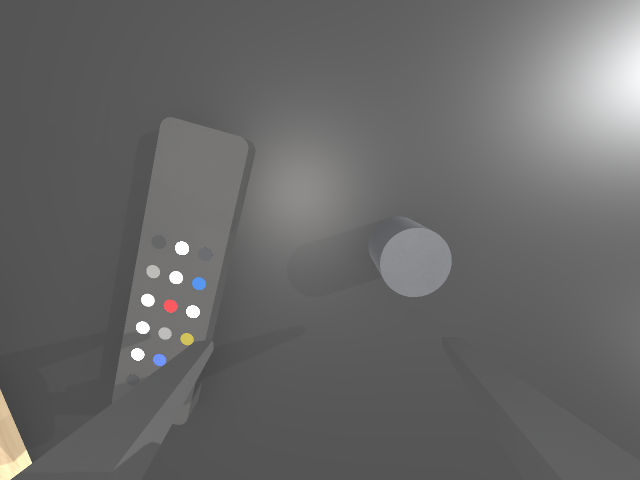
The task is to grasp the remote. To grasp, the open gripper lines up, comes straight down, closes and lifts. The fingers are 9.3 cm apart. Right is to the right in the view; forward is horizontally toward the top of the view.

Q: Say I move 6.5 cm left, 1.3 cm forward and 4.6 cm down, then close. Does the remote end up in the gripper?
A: Yes.
